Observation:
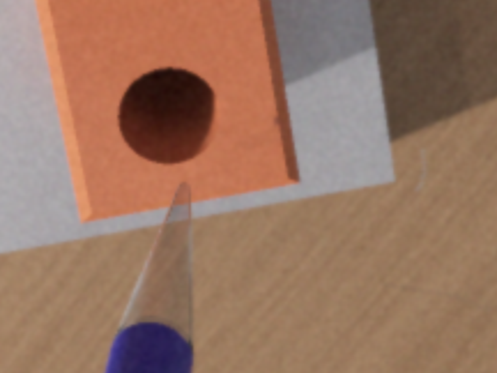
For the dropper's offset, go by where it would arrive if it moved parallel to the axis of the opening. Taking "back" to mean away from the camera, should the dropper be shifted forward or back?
forward
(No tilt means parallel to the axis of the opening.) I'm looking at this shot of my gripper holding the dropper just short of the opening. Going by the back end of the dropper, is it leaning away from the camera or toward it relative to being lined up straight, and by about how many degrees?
Away from the camera, 2.6°
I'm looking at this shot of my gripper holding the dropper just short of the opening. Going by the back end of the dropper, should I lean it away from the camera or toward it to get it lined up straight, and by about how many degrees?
Toward the camera, 2.6°
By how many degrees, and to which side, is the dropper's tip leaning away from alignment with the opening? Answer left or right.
9.8 degrees, right
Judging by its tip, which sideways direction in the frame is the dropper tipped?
Right
